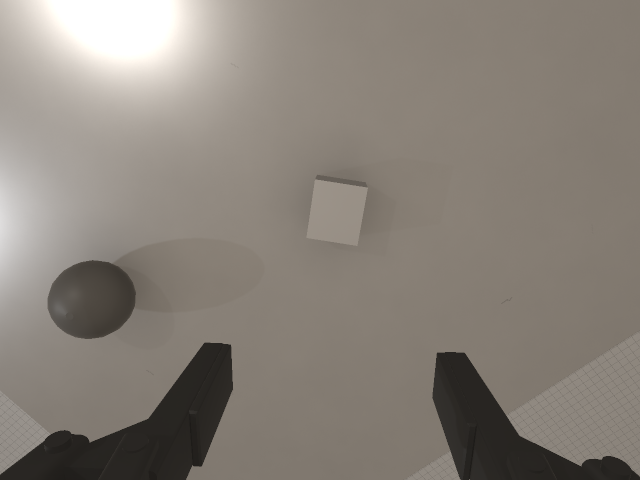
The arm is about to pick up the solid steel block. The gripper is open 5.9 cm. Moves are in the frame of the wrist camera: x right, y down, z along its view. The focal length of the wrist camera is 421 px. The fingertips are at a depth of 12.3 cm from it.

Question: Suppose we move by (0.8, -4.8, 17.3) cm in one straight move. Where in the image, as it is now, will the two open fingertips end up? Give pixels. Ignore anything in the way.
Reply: (294, 225) and (378, 227)

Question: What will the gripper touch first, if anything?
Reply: The table

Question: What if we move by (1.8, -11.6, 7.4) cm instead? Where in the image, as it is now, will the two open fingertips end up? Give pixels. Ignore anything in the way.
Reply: (302, 73) and (429, 75)

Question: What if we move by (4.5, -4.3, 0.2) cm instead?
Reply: (382, 222) and (583, 227)

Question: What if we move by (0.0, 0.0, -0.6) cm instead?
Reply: (228, 372) and (440, 381)

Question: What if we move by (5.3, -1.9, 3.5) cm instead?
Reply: (391, 288) and (550, 293)

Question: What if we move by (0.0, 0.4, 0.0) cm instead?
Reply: (232, 378) and (434, 387)

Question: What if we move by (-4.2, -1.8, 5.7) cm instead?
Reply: (162, 284) and (299, 289)
